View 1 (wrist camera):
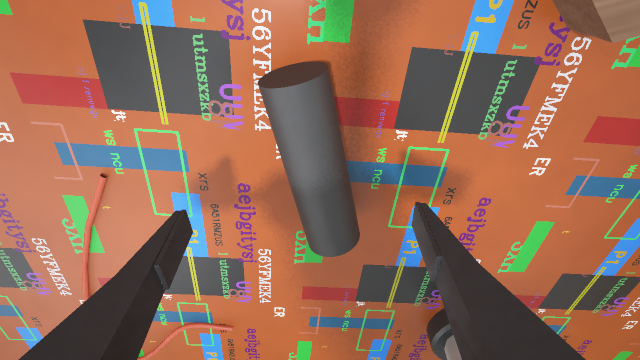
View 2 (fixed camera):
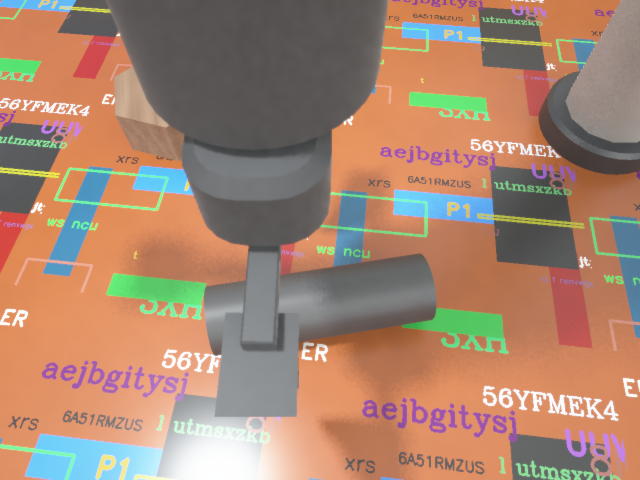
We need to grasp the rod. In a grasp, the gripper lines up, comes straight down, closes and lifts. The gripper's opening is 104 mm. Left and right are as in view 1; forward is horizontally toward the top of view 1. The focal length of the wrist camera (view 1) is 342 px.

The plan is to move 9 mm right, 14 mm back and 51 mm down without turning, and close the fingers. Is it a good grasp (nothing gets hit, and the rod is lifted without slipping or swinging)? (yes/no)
no
